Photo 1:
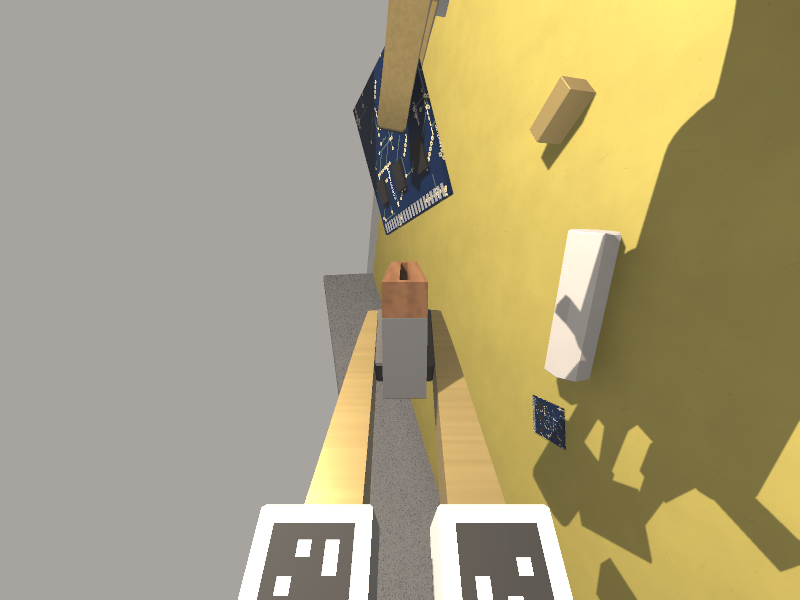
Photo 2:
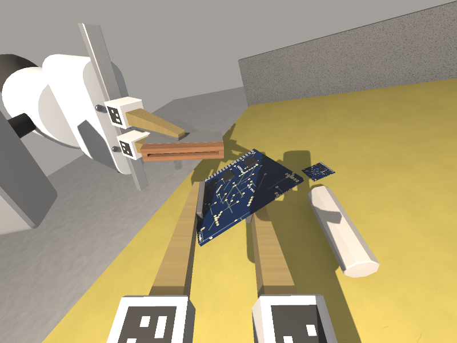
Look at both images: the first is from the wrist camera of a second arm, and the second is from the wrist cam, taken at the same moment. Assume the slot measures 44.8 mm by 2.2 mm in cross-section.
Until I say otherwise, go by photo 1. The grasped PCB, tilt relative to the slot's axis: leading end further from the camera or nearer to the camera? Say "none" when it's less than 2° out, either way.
Nearer
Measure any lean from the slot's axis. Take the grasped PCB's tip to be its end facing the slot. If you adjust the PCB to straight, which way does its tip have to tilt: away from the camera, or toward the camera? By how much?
Away from the camera, 8 degrees
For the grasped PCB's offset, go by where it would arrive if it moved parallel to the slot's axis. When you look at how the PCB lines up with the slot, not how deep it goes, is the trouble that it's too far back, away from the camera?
Yes
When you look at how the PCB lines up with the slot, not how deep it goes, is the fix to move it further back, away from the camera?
No
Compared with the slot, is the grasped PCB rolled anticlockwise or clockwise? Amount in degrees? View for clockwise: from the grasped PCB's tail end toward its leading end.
28° anticlockwise
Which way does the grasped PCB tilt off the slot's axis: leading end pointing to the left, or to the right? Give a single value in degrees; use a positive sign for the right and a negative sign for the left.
15
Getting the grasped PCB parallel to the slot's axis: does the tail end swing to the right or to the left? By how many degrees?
15° right
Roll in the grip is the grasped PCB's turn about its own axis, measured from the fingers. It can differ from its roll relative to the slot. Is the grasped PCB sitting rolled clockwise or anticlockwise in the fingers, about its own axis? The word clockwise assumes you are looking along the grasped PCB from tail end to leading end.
Anticlockwise
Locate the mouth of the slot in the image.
[404, 268]
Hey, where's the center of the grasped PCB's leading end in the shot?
[413, 218]
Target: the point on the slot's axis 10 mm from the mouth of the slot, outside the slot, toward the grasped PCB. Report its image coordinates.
[404, 230]
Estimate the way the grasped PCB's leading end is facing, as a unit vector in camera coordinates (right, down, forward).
[0.26, 0.96, 0.06]
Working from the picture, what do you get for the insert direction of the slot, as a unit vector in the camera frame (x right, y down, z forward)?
[0.00, 0.98, 0.20]
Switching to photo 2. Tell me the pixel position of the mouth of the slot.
[183, 154]
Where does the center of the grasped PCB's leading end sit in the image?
[223, 168]
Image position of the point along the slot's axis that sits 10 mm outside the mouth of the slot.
[182, 162]
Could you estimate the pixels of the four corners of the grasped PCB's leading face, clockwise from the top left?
[191, 187], [253, 148], [254, 150], [193, 189]
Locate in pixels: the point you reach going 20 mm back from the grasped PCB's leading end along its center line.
[231, 181]
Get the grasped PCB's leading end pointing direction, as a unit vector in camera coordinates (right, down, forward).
[-0.24, -0.34, 0.91]
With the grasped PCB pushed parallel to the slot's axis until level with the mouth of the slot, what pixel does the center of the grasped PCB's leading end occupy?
[221, 156]
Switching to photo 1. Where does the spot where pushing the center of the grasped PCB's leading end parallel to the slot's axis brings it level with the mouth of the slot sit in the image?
[413, 262]
